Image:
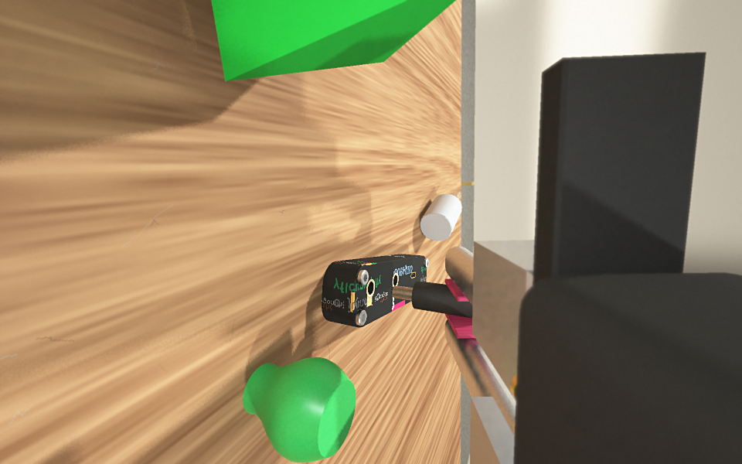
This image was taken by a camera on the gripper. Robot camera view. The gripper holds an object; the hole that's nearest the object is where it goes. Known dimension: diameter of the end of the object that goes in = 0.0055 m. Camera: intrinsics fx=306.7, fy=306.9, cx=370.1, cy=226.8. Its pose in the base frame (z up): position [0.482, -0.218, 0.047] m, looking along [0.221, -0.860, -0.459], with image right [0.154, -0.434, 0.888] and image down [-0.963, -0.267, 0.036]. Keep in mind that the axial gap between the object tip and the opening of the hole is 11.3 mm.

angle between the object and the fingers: 64°
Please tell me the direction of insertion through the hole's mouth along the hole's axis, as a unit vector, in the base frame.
[0.00, 0.00, -1.00]
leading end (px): (392, 291)
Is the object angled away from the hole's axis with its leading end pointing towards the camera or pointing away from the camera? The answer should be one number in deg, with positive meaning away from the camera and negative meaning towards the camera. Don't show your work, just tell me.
0
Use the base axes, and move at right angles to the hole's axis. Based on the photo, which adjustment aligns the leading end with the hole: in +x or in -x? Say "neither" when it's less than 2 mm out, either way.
neither
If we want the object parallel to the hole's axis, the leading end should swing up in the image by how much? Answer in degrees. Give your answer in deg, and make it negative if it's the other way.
0
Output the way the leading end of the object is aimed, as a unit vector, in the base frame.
[0.00, 0.00, -1.00]
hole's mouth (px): (370, 288)
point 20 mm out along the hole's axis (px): (411, 293)
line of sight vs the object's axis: 68°
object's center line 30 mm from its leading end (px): (461, 301)
